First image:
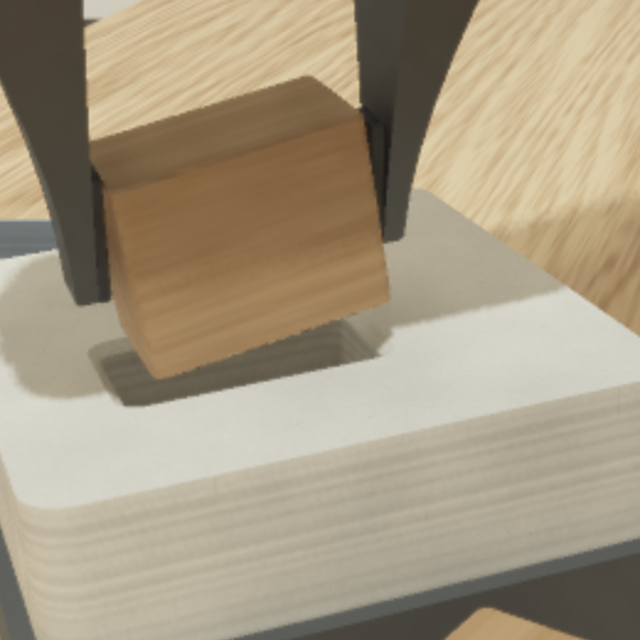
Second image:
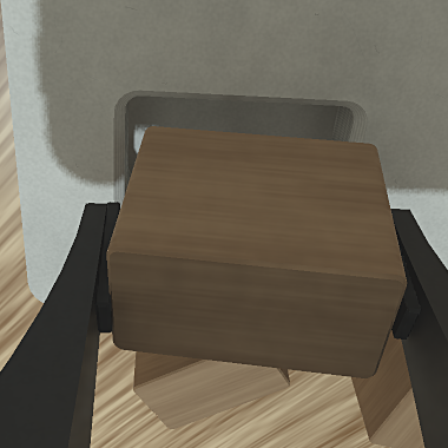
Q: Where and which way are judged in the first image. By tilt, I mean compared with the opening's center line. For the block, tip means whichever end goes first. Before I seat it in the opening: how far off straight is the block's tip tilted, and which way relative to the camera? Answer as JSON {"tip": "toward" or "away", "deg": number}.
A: {"tip": "away", "deg": 7}

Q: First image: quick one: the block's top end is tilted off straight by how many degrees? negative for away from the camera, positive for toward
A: +7°

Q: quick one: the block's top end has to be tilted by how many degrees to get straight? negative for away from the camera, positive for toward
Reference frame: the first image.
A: -7°

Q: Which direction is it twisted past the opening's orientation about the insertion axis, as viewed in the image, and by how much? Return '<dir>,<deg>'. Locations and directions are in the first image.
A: counterclockwise,2

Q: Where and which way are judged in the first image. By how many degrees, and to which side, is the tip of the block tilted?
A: 5° to the right

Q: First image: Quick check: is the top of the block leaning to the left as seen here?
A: Yes.

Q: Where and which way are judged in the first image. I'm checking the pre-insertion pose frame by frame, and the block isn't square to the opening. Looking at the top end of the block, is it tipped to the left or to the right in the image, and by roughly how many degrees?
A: To the left, about 5°

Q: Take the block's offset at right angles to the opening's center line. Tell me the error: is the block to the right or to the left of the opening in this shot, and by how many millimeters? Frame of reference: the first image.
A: To the right, 3.2 millimeters

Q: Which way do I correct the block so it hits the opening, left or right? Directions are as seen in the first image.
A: left
